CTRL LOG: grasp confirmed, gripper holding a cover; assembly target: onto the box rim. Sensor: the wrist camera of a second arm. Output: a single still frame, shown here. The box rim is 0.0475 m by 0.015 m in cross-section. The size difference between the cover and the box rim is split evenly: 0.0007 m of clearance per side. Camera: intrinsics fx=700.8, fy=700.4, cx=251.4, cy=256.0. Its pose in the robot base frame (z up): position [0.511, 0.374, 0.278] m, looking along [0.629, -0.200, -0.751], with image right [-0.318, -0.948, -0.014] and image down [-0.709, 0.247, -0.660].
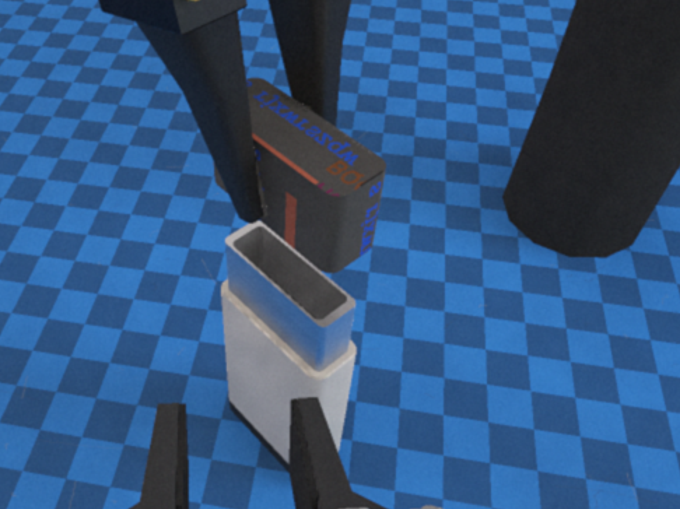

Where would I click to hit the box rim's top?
(287, 270)
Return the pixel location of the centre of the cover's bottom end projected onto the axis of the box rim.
(290, 210)
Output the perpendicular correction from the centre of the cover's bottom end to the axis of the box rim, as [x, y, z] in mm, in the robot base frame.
[0.0, 0.0, 0.0]
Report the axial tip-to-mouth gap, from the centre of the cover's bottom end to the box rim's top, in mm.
26.8 mm
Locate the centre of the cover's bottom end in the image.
(290, 210)
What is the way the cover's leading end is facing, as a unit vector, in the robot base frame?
[0.00, 0.00, -1.00]
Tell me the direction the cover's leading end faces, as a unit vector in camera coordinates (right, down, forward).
[0.01, 0.66, 0.75]
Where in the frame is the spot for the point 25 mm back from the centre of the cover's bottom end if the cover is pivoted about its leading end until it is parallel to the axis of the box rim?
(292, 142)
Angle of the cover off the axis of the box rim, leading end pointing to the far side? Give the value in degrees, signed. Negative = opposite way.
0
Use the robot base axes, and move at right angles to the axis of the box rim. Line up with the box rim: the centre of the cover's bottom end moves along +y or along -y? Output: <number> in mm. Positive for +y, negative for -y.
0.0
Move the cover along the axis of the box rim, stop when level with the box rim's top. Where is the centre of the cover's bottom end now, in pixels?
(287, 270)
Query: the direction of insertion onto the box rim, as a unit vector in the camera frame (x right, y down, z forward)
[0.01, 0.66, 0.75]
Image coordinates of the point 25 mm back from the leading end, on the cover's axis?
(292, 142)
